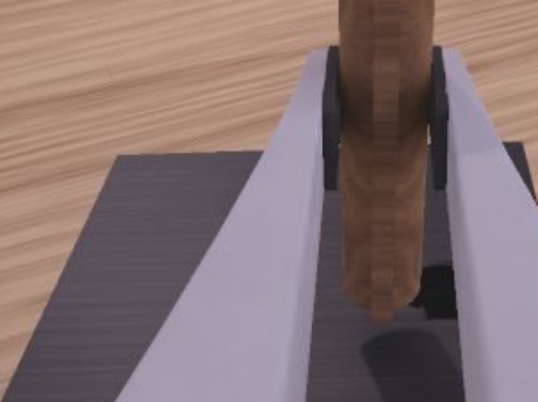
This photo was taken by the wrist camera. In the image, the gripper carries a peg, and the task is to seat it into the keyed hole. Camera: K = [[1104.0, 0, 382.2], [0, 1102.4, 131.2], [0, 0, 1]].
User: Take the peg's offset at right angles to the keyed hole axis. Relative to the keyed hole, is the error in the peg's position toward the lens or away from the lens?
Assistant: Toward the lens
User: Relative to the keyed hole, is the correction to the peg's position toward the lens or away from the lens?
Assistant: Away from the lens
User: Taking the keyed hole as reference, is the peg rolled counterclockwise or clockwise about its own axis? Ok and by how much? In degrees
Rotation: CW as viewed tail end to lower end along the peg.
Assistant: 0 degrees
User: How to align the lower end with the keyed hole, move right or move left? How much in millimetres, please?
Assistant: 10.1 mm right
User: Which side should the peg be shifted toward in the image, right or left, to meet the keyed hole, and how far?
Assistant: Right, 10.1 mm
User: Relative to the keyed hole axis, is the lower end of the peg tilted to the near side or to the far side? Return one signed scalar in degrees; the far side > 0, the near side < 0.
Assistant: 14
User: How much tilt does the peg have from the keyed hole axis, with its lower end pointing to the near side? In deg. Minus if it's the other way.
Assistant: -14
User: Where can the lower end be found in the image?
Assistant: x=381, y=282
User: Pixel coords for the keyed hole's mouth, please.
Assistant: x=440, y=285
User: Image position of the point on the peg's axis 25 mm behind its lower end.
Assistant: x=383, y=171
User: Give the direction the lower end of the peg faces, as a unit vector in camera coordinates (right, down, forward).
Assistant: [-0.01, 0.77, 0.64]
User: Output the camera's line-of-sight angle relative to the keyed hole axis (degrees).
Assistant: 56
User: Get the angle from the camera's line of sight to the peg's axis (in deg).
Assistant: 42
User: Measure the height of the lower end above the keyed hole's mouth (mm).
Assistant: 6.6
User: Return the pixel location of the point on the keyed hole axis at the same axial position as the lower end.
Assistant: x=439, y=253
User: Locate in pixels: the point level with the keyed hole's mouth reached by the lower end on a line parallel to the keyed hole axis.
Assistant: x=383, y=314
